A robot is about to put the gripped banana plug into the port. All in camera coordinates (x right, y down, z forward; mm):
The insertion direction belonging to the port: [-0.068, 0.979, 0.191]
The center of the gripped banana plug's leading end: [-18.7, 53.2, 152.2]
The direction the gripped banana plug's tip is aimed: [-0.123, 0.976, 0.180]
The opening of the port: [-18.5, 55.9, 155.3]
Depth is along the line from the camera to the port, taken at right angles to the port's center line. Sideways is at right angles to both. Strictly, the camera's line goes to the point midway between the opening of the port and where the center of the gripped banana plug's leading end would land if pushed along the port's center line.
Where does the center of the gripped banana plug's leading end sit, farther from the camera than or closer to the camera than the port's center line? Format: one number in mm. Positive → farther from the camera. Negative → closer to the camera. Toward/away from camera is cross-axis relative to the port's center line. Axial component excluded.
-2.5

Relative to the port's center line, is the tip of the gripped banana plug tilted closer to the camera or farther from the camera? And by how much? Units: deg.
0°

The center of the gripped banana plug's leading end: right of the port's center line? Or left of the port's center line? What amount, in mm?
Left, 0.7 mm

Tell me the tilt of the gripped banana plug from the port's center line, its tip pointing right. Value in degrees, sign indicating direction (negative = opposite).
-3
